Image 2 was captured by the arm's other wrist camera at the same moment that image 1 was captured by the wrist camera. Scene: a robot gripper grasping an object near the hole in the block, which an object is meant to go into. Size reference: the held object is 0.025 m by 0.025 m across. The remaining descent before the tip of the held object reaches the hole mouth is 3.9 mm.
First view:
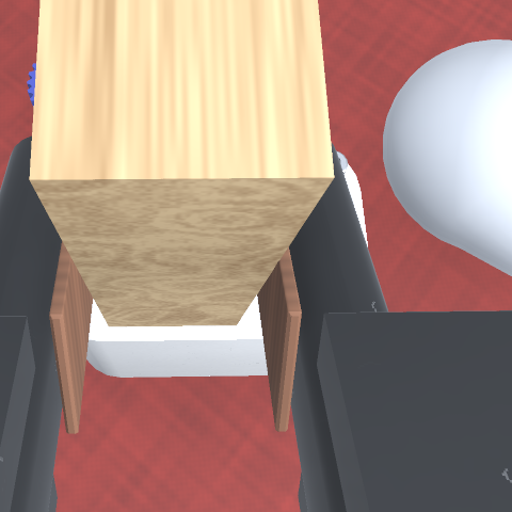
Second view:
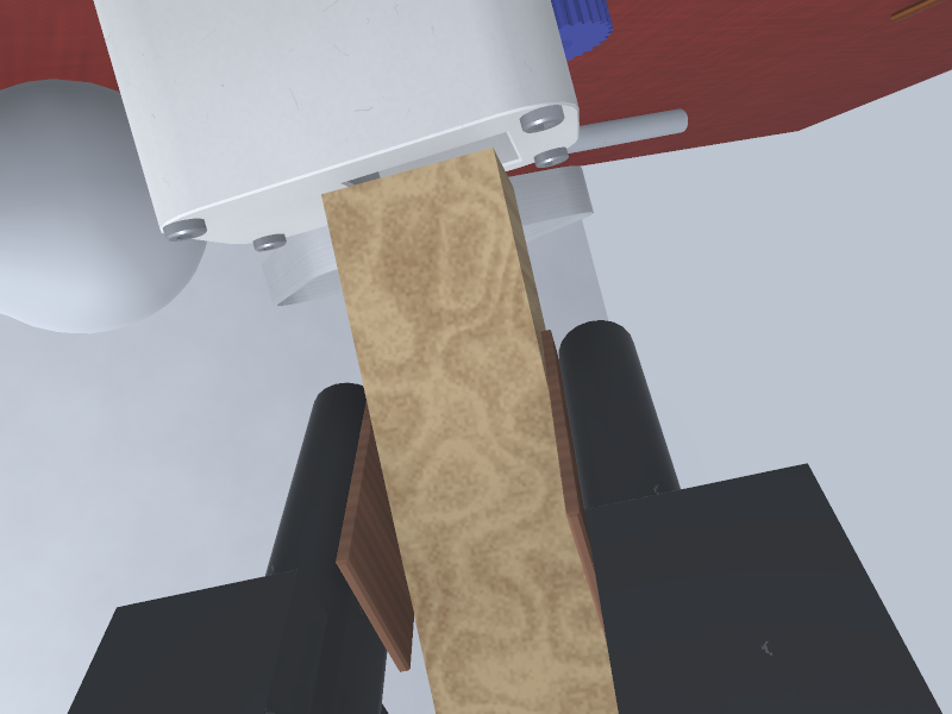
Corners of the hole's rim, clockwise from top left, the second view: [344, 182], [505, 132], [519, 161], [386, 201]
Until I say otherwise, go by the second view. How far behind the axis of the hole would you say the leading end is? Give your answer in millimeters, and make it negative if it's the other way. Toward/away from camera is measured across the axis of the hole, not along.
-8.6
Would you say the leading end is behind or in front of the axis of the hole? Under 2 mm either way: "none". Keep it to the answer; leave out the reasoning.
In front
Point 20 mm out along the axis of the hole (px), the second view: [471, 288]
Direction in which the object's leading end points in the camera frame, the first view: [-0.01, 0.36, 0.93]
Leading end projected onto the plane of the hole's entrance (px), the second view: [418, 165]
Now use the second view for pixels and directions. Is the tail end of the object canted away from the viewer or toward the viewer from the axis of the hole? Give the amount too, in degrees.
Toward, 5°
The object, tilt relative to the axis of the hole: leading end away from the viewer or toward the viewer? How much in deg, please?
Away, 5°
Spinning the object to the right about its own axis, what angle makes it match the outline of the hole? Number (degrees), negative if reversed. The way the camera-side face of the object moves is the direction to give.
0
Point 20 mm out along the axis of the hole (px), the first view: [160, 191]
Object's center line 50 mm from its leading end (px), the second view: [497, 508]
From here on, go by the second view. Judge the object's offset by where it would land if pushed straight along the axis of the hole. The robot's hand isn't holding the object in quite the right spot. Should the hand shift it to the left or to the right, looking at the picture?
It should shift it to the right.
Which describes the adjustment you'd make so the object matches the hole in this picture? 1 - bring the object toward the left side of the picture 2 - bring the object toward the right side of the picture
2
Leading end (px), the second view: [425, 190]
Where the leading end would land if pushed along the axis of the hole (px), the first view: [172, 268]
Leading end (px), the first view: [171, 262]
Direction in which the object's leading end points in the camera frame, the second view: [-0.22, -0.98, 0.03]
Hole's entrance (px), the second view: [439, 171]
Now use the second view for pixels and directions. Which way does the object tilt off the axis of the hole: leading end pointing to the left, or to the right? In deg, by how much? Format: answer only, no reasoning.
Right, 3°
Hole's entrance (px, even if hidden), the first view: [164, 227]
